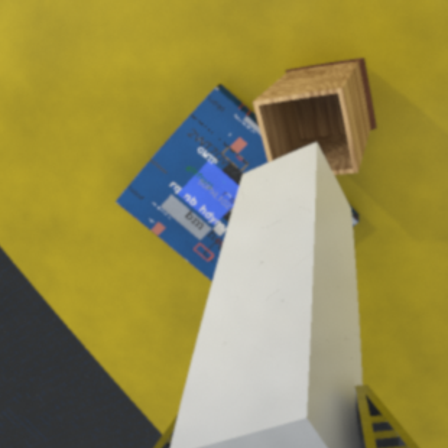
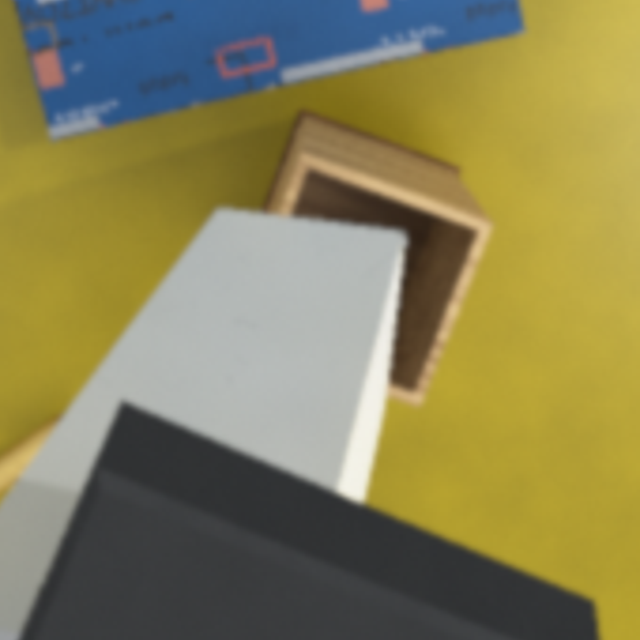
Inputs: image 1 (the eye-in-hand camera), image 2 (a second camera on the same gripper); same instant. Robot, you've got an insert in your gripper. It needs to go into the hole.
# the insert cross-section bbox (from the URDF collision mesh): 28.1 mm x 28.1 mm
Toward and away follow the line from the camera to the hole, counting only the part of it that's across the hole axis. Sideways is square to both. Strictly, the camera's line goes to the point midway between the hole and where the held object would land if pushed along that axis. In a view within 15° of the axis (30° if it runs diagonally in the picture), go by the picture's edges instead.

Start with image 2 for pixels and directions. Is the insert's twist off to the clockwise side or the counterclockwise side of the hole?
counterclockwise
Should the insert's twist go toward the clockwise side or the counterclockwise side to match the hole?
clockwise
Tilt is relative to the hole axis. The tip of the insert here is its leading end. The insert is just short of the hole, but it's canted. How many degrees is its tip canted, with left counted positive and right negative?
-8°
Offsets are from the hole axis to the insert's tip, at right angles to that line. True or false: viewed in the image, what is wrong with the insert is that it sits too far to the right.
False
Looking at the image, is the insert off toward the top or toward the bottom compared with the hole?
It's off toward the top of the image.
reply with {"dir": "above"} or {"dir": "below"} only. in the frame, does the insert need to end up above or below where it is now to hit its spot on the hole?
{"dir": "below"}
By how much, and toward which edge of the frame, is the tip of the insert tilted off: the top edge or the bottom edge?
5° toward the top edge
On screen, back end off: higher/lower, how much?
Lower, 5°
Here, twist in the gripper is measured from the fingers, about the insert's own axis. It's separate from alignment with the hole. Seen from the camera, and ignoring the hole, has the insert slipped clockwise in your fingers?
No
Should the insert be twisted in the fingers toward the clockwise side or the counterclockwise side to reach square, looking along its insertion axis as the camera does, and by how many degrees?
the clockwise side, 20 degrees
